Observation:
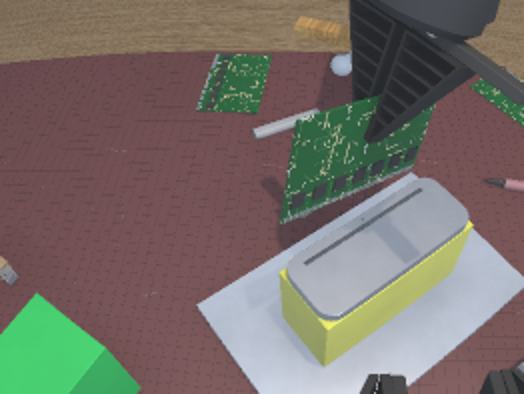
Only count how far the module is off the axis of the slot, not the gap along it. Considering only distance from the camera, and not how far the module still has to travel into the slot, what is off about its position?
It is too close to the camera
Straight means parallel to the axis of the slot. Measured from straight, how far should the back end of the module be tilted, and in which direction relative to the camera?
9°, toward the camera
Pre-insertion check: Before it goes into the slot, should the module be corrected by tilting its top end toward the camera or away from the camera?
Its top end should be tilted 9° toward the camera.
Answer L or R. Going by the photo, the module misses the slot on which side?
L
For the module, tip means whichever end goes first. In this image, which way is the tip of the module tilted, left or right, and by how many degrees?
Left, 7 degrees
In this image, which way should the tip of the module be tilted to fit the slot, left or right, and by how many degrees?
Right, 7 degrees
